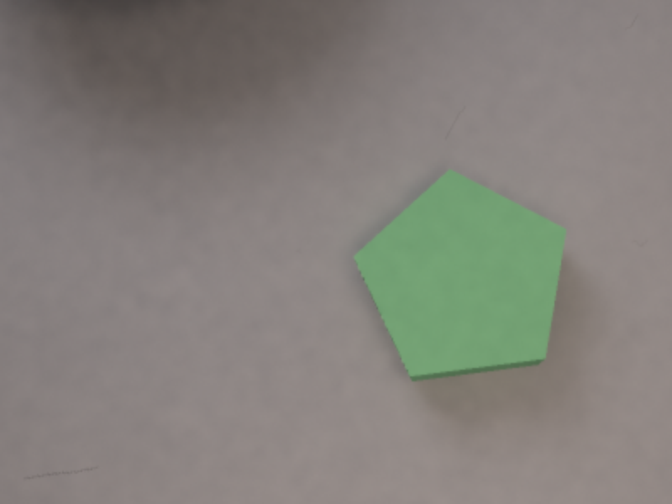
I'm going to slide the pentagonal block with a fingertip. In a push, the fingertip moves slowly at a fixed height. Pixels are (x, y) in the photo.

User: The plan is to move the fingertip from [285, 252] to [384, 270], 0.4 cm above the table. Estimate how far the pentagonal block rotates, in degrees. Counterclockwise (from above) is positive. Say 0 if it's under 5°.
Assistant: 0
